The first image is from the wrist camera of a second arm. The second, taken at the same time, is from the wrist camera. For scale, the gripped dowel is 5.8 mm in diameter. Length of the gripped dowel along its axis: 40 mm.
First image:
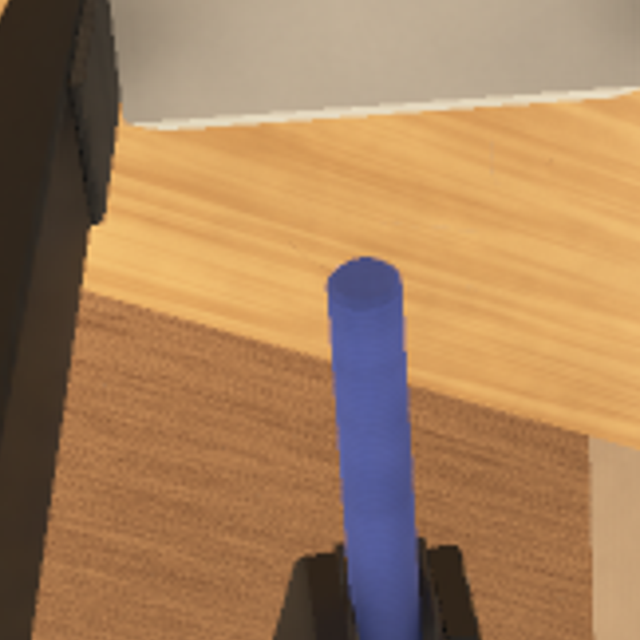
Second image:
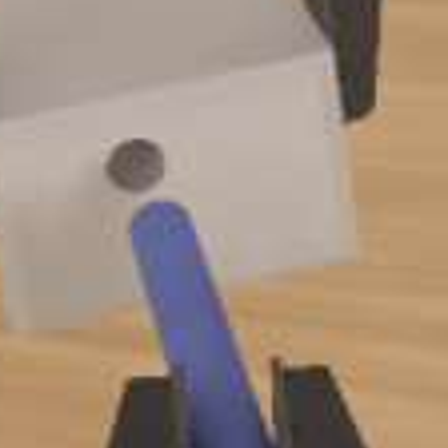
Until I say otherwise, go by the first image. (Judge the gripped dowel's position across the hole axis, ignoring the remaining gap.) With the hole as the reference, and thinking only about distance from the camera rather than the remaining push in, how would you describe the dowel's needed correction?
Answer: Further from the camera
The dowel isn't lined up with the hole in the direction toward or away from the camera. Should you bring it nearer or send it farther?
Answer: Farther
